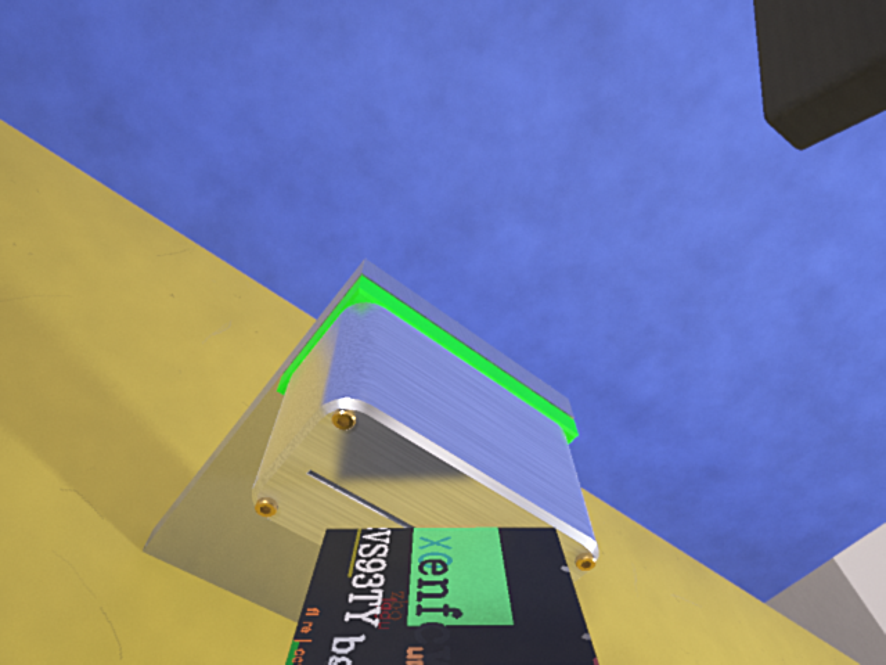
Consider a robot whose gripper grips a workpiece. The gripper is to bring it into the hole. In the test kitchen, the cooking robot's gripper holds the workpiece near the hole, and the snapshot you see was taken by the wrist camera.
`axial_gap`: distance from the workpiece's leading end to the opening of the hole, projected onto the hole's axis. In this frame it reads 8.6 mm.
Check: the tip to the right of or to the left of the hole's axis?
right

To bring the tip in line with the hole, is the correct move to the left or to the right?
left

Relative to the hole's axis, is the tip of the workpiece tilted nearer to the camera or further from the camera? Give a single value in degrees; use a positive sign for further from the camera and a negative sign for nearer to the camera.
14.5

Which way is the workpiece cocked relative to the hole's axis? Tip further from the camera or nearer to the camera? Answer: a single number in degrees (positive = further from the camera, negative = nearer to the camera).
14.5

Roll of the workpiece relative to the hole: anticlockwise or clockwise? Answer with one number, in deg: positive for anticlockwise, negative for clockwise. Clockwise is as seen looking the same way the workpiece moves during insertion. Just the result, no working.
38.2

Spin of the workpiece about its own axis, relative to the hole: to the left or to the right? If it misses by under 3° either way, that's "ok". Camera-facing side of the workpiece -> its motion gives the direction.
left

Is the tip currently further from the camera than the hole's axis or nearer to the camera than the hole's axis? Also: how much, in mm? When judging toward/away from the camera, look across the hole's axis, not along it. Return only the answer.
6.8 mm nearer

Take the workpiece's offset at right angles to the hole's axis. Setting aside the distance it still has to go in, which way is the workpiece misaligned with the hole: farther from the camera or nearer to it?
Nearer
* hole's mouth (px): x=400, y=522
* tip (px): x=441, y=528
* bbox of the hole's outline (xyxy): [310, 472, 482, 567]
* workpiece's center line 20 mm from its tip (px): x=441, y=582
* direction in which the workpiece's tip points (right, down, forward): [-0.01, -0.26, 0.97]
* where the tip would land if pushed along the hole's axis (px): x=440, y=502
